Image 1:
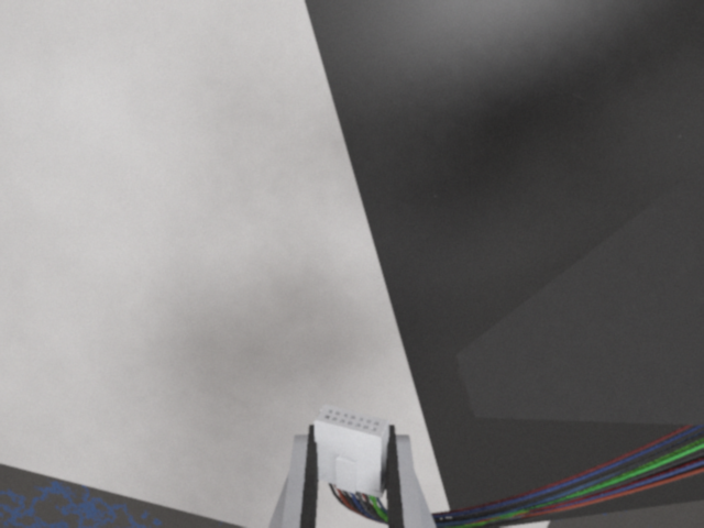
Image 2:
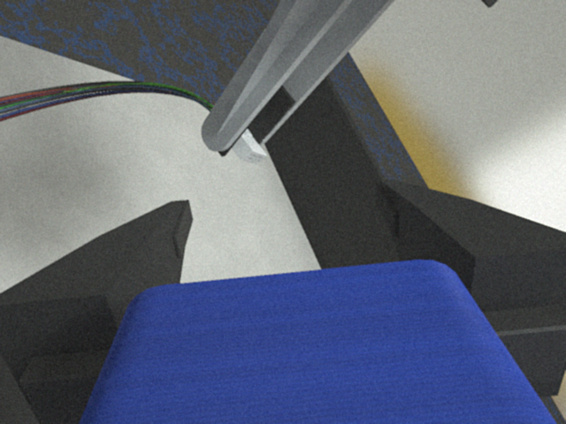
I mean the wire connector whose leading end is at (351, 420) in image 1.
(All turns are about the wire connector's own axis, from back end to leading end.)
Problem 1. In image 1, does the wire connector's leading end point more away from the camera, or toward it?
Toward
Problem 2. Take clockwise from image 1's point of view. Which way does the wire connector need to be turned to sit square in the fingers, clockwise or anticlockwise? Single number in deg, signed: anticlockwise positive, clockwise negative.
20
